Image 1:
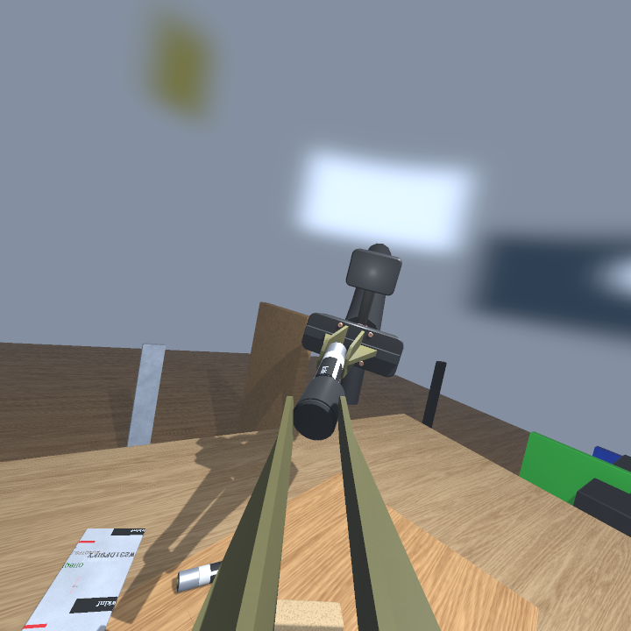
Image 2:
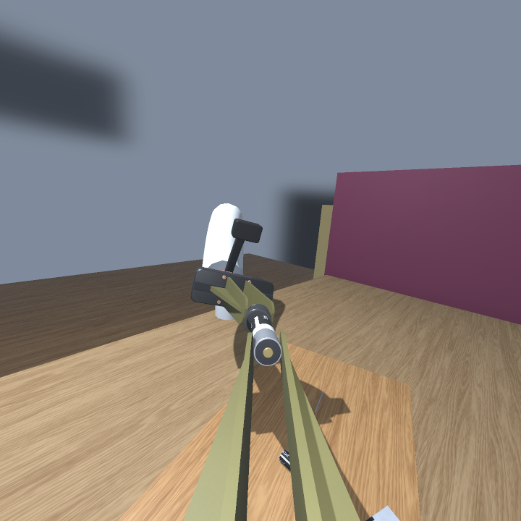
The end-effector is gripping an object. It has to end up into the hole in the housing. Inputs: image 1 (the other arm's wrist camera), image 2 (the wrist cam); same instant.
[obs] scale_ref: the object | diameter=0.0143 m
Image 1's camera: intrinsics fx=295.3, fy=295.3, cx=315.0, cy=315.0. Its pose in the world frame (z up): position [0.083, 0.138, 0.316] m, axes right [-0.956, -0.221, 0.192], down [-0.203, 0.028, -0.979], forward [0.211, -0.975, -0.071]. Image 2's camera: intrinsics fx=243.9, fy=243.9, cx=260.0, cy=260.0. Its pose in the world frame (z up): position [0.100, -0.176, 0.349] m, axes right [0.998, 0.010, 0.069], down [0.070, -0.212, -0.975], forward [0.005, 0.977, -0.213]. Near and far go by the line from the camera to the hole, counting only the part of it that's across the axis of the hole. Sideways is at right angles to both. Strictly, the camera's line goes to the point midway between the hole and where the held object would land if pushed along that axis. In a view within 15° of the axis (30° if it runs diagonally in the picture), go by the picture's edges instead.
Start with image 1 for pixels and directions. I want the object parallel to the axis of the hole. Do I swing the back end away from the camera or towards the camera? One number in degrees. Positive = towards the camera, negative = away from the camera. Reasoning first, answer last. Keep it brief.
Tip at x=324, y=385
50 mm back along its center line: x=336, y=351
If it were straight, that would be at x=341, y=350
The difference has a component of 2.6 px away from the camera
At about 1.3 px/mm, that's 2.6 / 1.3 = 2.0 mm
Its back end leans asin(2.0 / 50) = 2° that way, so its tip points towards the camera
Answer: +2
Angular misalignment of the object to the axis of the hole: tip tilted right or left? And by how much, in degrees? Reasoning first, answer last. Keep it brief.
Tip at x=324, y=385
50 mm back along its center line: x=336, y=351
If it were straight, that would be at x=341, y=350
The difference has a component of 3.5 px left
At about 1.43 px/mm, that's 3.5 / 1.43 = 2.4 mm
Its back end leans asin(2.4 / 50) = 3° that way, so its tip points right
Answer: 3° right
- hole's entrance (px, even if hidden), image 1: x=325, y=393
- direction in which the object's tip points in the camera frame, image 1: [-0.20, 0.25, -0.95]
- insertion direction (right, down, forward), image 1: [-0.26, 0.26, -0.93]
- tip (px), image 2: x=261, y=325
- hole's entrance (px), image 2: x=257, y=322
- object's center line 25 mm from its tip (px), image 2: x=264, y=336
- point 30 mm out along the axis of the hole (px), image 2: x=257, y=333
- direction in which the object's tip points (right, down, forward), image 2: [-0.06, 0.00, 1.00]
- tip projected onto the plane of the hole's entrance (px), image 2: x=261, y=322
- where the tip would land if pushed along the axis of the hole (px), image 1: x=321, y=392
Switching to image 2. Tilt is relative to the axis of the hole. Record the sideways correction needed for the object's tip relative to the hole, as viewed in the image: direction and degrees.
Right, 3°
